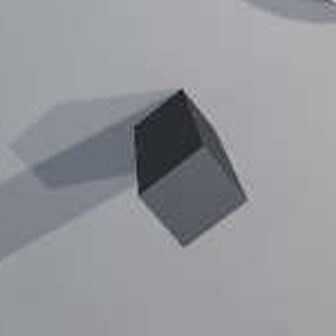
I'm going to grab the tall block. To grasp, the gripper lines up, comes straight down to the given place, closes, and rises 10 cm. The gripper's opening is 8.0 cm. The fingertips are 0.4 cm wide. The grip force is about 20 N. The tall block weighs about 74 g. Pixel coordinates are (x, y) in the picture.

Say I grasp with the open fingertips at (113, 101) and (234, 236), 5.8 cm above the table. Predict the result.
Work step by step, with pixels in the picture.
Way in: clear.
The fingers overlap it by 4.1 cm from their tips.
Width at the pads: 2.6 cm
Once gripped, the pads press on it head-on.
Weight: about 74 g
Center of mass: (182, 158), 0.5 cm horizontally from the middle of where it's gripped
The pads can hold that.
Answer: It's held firmly, and lifts cleanly.
